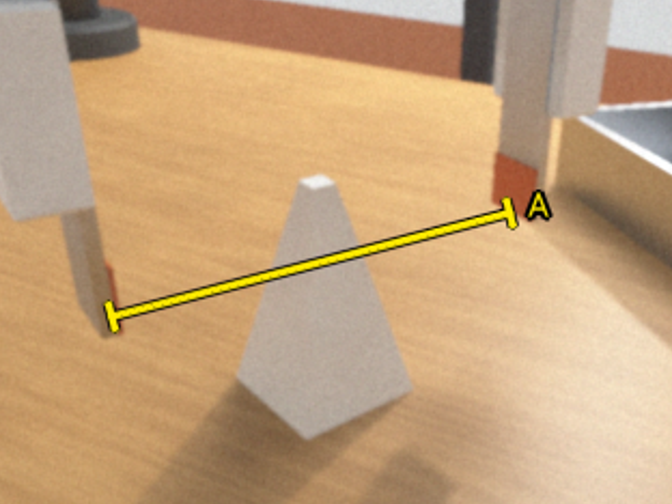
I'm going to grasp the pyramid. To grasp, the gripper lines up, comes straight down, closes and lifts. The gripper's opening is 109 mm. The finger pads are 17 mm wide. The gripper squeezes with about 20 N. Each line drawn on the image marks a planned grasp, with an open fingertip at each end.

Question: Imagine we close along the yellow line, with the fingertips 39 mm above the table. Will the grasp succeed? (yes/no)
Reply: yes
